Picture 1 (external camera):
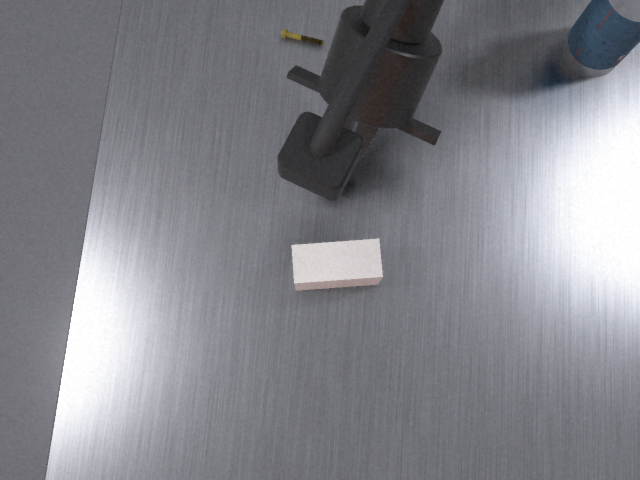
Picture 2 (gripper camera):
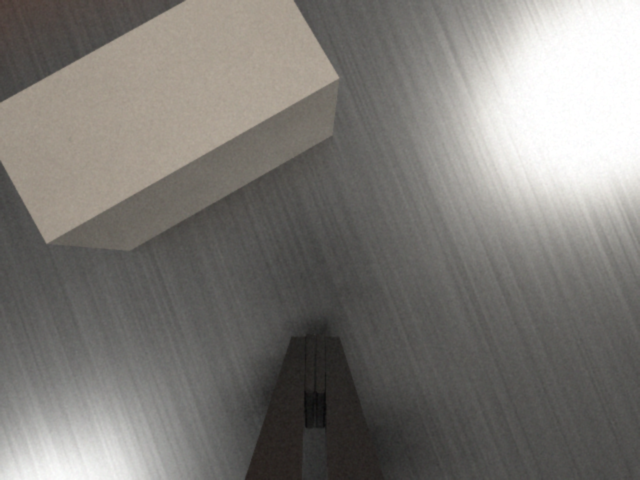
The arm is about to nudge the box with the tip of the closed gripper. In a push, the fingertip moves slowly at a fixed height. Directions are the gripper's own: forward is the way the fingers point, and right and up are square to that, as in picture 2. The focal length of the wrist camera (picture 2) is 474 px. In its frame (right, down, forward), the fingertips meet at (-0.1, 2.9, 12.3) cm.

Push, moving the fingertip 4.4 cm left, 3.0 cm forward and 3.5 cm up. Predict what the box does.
It slides, and turns clockwise by about 25° (seen from above).

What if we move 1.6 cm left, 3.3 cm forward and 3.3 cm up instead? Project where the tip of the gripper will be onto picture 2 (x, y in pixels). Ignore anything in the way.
(256, 176)
